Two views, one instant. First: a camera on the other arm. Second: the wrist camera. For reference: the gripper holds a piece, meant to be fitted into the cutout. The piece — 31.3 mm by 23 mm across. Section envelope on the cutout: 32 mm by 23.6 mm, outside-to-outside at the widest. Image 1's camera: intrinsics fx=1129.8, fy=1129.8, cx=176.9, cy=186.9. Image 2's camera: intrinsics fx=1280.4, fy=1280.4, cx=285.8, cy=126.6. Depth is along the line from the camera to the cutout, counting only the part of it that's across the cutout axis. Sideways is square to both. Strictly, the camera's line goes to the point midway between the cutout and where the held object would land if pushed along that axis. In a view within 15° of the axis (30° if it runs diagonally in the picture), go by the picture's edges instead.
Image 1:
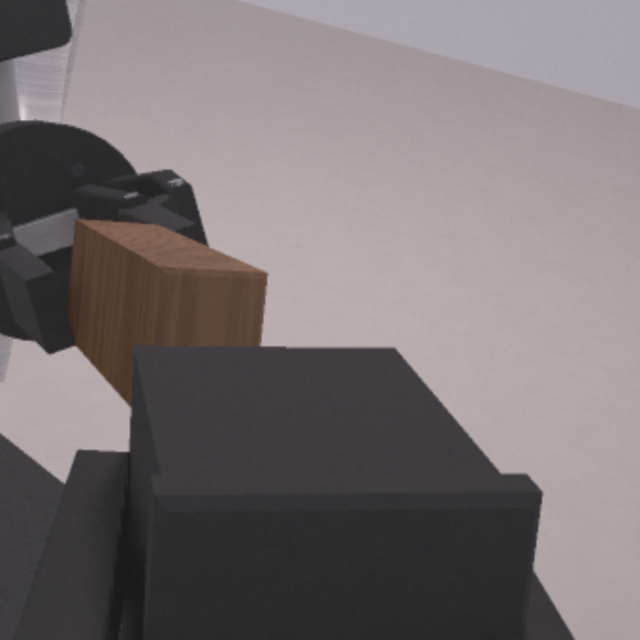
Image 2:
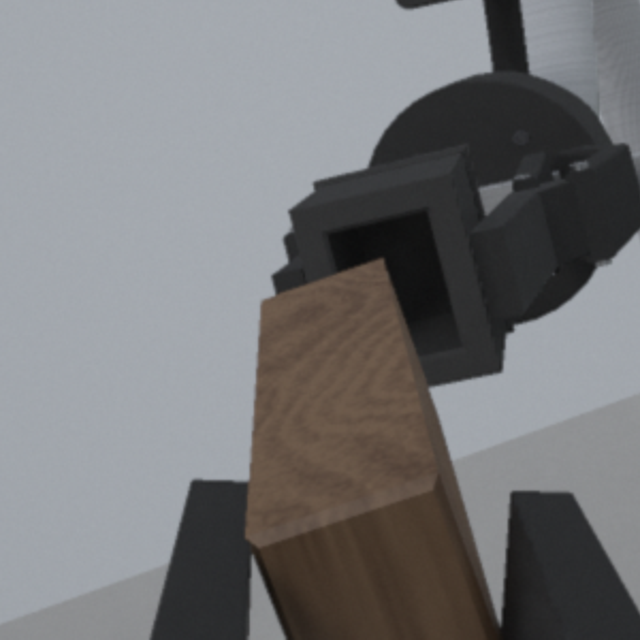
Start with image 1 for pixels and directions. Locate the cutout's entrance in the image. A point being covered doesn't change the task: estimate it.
[255, 494]

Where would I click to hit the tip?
[208, 348]

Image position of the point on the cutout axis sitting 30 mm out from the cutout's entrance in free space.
[224, 411]

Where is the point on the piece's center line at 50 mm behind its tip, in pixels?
[145, 303]

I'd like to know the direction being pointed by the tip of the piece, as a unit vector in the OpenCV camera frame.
[0.28, 0.08, -0.96]

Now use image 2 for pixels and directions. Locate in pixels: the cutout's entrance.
[393, 291]

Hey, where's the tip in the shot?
[350, 355]

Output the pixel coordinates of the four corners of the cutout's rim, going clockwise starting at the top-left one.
[326, 234], [427, 211], [462, 348], [361, 369]

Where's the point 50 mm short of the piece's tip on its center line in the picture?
[366, 478]

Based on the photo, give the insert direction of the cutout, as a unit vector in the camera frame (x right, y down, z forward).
[0.19, -0.08, 0.98]

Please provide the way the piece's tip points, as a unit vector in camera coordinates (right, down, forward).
[0.00, -0.18, 0.98]

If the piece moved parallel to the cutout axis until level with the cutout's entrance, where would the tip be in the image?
[387, 289]

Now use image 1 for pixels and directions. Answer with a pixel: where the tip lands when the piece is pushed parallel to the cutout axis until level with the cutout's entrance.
[263, 489]

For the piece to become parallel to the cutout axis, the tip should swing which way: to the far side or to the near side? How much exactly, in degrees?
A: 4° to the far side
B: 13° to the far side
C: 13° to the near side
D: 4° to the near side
A

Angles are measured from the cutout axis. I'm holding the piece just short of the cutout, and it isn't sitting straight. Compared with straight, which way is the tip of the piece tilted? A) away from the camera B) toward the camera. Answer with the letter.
B

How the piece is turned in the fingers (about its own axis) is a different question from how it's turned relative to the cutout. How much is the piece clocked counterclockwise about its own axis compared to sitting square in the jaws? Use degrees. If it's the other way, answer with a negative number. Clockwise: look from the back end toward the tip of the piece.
22

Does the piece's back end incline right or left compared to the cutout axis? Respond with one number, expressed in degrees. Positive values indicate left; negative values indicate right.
12

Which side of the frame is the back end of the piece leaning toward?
Left

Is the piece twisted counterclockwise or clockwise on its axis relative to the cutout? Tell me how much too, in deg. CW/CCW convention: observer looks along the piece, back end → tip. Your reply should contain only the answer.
counterclockwise, 4°
